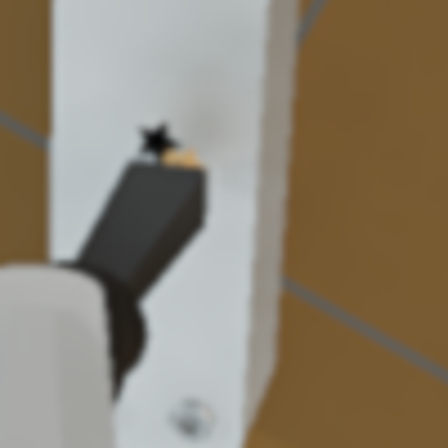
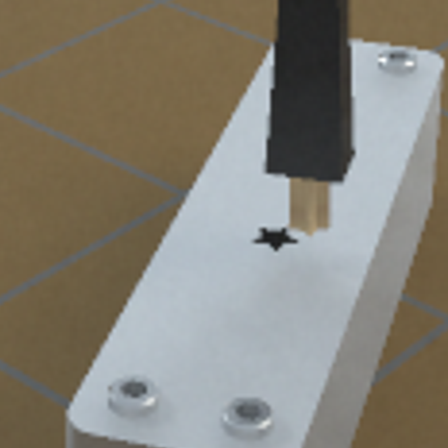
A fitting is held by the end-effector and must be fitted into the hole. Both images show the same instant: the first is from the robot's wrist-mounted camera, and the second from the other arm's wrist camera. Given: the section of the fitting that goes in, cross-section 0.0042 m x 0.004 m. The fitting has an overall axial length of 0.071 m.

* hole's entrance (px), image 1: [157, 143]
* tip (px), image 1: [186, 164]
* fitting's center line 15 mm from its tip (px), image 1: [147, 222]
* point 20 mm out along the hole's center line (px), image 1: [107, 216]
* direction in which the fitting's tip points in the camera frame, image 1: [0.30, -0.40, 0.86]
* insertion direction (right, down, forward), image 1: [0.28, -0.39, 0.87]
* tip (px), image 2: [308, 226]
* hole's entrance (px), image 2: [275, 238]
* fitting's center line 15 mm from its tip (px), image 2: [311, 97]
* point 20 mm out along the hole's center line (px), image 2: [282, 67]
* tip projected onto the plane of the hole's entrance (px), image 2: [307, 248]
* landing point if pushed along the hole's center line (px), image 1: [192, 155]
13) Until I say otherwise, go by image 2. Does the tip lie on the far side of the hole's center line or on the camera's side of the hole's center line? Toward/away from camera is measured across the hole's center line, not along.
camera's side
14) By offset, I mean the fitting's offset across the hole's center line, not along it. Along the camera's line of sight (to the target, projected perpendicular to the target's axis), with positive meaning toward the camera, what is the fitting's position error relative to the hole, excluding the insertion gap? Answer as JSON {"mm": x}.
{"mm": 1.6}
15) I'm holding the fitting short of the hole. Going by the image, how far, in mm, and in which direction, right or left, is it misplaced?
3.4 mm, right
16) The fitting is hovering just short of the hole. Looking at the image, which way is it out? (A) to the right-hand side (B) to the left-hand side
A
